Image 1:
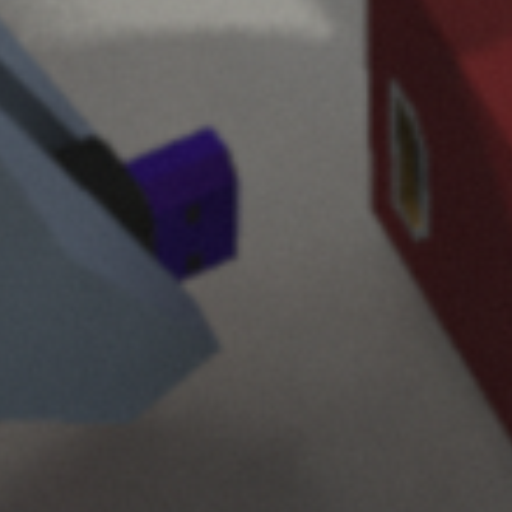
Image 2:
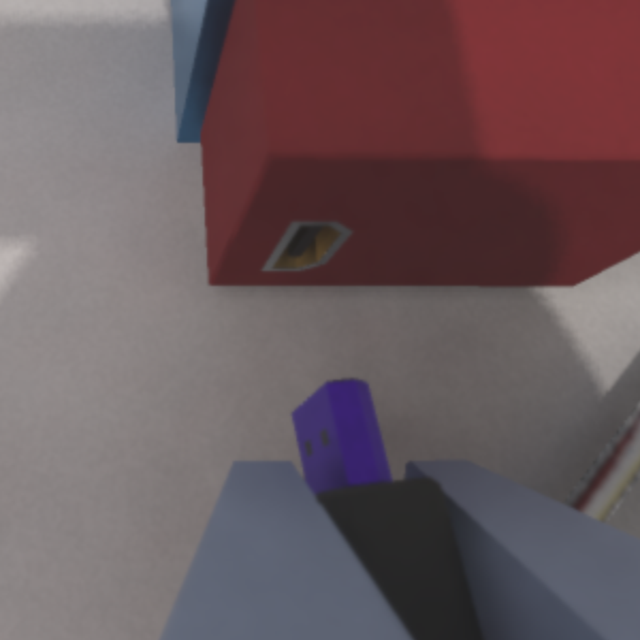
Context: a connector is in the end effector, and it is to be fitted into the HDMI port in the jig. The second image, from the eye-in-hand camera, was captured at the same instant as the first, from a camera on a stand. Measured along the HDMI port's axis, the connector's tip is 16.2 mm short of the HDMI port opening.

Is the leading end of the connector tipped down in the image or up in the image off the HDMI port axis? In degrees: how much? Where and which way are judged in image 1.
up, 3 degrees
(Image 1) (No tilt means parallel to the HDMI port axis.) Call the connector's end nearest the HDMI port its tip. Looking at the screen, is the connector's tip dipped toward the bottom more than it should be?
No
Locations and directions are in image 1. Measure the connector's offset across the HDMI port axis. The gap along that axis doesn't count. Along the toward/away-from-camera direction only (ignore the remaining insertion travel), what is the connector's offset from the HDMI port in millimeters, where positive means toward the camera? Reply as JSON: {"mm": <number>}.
{"mm": 3}
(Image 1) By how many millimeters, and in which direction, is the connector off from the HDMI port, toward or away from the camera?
3 mm toward the camera
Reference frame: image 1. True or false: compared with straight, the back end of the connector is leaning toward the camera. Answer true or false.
true
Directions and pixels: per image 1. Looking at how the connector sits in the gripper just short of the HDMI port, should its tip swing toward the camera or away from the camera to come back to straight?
Its tip should swing 6° toward the camera.
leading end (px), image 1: [226, 199]
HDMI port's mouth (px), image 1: [409, 168]
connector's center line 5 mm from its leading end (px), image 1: [172, 223]
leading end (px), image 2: [329, 394]
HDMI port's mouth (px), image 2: [306, 248]
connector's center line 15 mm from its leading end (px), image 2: [368, 565]
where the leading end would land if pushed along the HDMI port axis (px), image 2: [312, 235]
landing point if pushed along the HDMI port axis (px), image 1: [407, 133]
